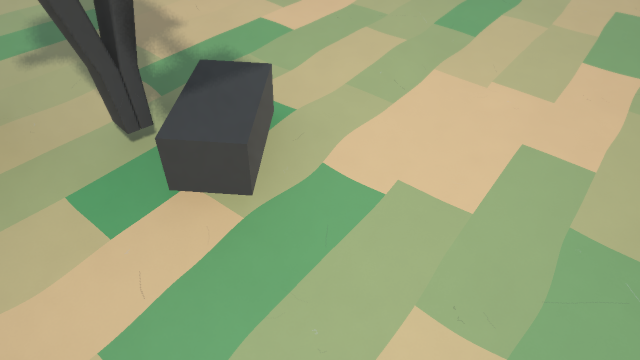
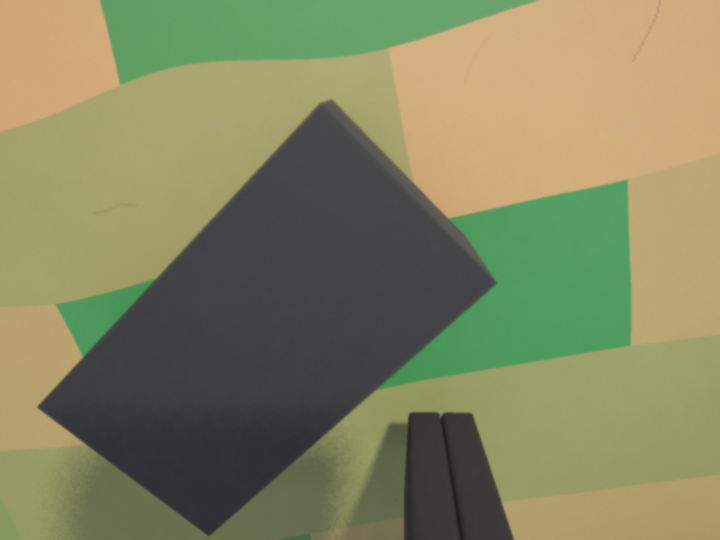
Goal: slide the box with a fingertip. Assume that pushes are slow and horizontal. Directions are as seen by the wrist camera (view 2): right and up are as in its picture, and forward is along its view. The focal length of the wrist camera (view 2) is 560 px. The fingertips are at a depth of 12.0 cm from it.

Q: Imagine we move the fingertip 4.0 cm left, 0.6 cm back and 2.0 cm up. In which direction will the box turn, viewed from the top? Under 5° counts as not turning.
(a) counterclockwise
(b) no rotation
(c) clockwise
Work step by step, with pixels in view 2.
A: The push goes from (437, 451) to (243, 363).
In view 2, it goes mostly left.
The center of mass is at (271, 313). Projected to the push's height, it's at (274, 305).
The push's line passes below the center of mass.
Pushing left, below the center of mass, turns it clockwise.
Answer: c
